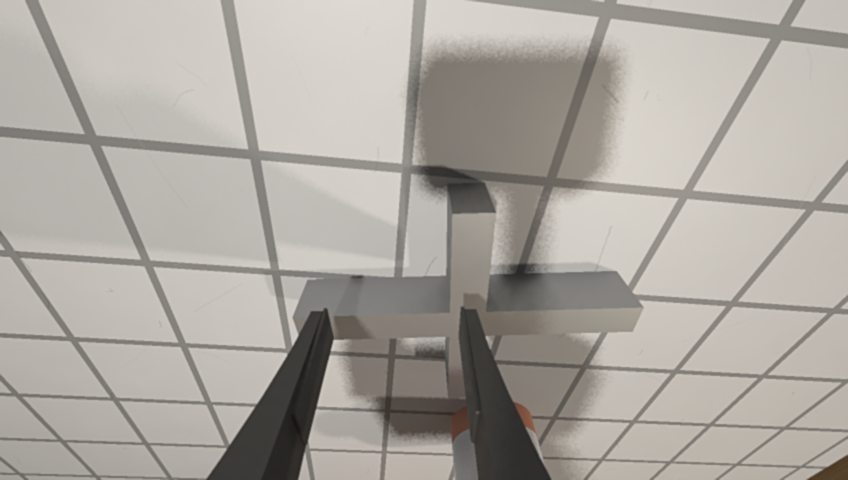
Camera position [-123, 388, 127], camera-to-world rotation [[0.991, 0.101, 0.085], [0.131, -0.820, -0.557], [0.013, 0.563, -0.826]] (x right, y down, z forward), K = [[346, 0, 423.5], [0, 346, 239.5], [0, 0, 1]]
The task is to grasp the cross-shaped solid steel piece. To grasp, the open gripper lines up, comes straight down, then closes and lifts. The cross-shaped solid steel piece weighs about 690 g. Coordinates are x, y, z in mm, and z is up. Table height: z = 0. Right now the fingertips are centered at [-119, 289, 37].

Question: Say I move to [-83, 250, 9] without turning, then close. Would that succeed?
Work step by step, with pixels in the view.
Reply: Open fingertips: [414, 338] and [508, 337]
Their height above the table: 9 mm
Way in: clear.
The fingers overlap it by 15 mm from their tips.
Width at the pads: 14 mm
Once gripped, the pads press on it head-on.
Weight: about 690 g
Center of mass: [464, 304], 27 mm horizontally from the middle of where it's gripped
The pads can hold that.
Answer: Yes

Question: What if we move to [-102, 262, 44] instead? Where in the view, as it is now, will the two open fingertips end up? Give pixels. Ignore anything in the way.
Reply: [372, 386] and [490, 384]

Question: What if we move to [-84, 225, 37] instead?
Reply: [407, 420] and [505, 418]

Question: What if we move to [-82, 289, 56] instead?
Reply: [431, 375] and [573, 373]
